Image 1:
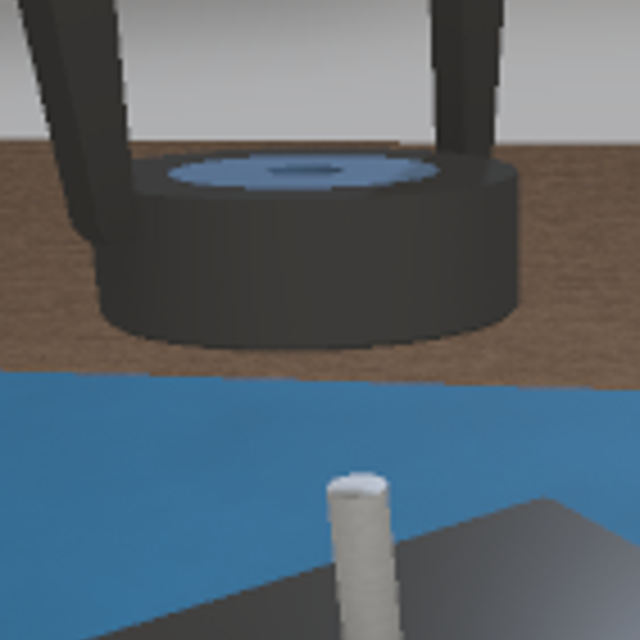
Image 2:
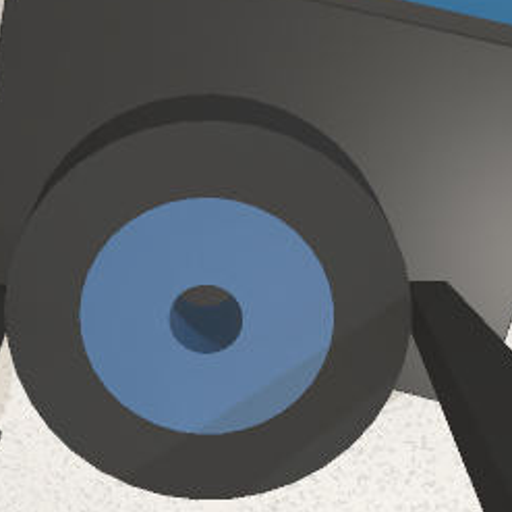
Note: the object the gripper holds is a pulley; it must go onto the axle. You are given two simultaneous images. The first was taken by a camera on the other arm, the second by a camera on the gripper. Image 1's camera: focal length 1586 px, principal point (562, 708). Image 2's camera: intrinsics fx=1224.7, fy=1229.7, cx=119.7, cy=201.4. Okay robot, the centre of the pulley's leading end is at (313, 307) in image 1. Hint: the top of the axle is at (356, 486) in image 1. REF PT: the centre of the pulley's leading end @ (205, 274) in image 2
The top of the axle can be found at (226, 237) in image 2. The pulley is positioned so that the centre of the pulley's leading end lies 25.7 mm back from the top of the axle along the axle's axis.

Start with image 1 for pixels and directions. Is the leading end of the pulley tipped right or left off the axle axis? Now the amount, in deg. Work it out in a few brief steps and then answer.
Leading end at (313, 307)
10 mm back along its center line: (308, 231)
If it were straight, that would be at (305, 232)
The difference has a component of 3.6 px right
At about 7.6 px/mm, that's 3.6 / 7.6 = 0.5 mm
Its rear end leans asin(0.5 / 10) = 3° that way, so its leading end points left
Answer: Left, 3°

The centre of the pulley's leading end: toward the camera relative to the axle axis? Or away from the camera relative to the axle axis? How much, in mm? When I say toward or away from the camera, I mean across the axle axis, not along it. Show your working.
Image 1: leading end at (313, 307), axle at (356, 486)
Image 2: leading end at (205, 274), axle at (226, 237)
Let g be the gap along the axis, d the offset away from image 1's camera, and s the offset to the right in image 1
s ≈ -3.3 mm
In image 1 it looks 24.5 mm out along the axis: 0.92 g + 0.39 d = 24.5
In image 2 it looks 6.3 mm out along the axis: 0.37 g - 0.82 d + 0.43 s = 6.3
Solving: g = 25.7 mm, d = 2.2 mm
Answer: Away, 2.2 mm

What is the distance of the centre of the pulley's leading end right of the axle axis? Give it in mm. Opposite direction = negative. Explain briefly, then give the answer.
Leading end at (313, 307), axle at (356, 486)
Gap along the axis ≈ 25.7 mm
Pushed straight on, it lands at (333, 482)
Its miss has a component of 22.9 px left
Scale that way ≈ 7.01 px/mm
Offset = 22.9 / 7.01 = 3.3 mm
Answer: -3.3

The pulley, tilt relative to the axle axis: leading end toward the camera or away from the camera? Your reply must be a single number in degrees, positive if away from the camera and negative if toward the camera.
-6
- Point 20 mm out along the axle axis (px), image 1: (342, 350)
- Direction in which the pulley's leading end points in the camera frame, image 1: [0.00, 0.90, 0.43]
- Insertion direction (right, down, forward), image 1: [0.03, 0.85, 0.52]
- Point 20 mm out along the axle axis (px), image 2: (216, 283)
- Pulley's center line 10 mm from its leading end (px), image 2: (205, 299)
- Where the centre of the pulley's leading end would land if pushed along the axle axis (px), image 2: (219, 216)
